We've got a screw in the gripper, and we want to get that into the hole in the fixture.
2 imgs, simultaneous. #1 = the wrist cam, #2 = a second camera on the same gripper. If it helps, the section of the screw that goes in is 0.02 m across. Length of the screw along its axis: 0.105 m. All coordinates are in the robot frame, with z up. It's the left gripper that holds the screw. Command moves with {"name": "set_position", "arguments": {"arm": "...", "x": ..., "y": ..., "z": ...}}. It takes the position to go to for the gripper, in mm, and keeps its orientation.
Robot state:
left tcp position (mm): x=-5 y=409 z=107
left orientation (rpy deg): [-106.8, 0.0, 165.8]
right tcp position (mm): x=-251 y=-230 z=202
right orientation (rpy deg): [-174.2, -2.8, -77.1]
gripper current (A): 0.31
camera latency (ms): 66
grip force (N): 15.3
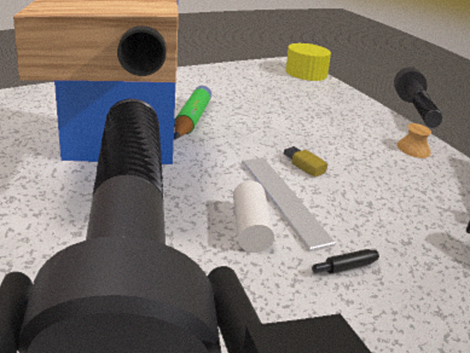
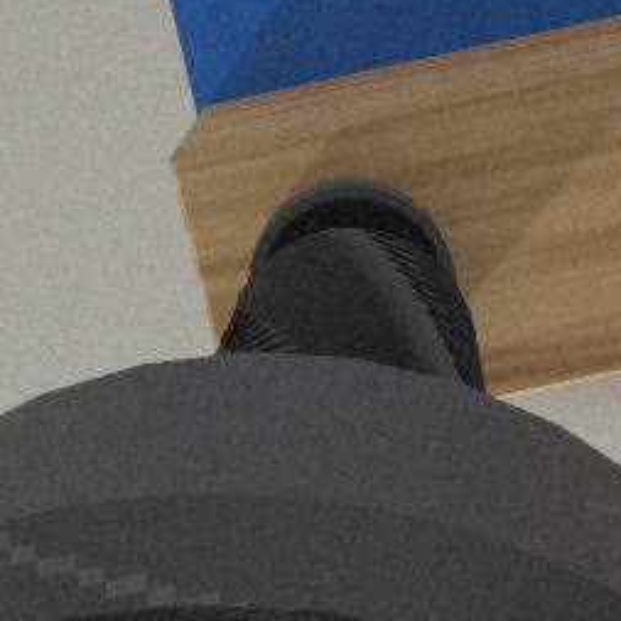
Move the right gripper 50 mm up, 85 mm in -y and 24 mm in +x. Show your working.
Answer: Now at x=-251 y=-230 z=202
Move by x=24 y=-85 z=50
x: -251 + 24 = -227
y: -230 - 85 = -315
z: 202 + 50 = 252
So: {"name": "set_position", "arguments": {"arm": "right", "x": -227, "y": -315, "z": 252}}
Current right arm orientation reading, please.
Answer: [-174.2, -2.8, -77.1]
